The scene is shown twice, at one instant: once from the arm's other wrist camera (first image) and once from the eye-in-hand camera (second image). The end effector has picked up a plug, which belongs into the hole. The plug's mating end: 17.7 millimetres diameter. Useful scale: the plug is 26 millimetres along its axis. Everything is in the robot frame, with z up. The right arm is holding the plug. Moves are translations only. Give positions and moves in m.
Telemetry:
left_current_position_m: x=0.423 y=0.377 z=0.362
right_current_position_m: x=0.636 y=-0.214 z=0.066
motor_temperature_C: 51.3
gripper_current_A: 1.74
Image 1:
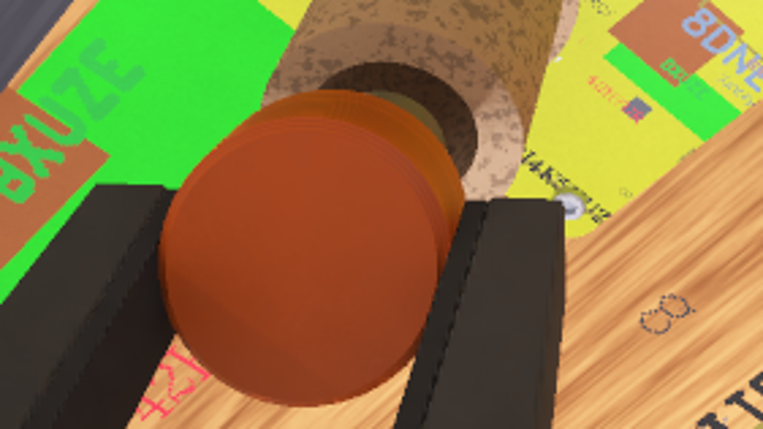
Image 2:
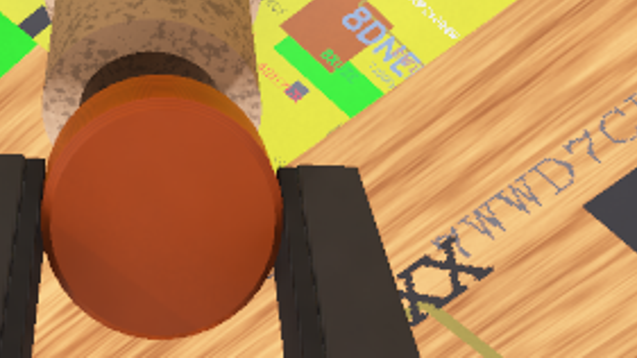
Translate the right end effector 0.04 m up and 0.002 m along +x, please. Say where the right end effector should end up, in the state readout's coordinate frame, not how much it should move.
x=0.638 y=-0.214 z=0.106

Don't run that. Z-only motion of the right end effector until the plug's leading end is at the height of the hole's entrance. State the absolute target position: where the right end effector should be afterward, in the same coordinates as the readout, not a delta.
x=0.636 y=-0.214 z=0.061
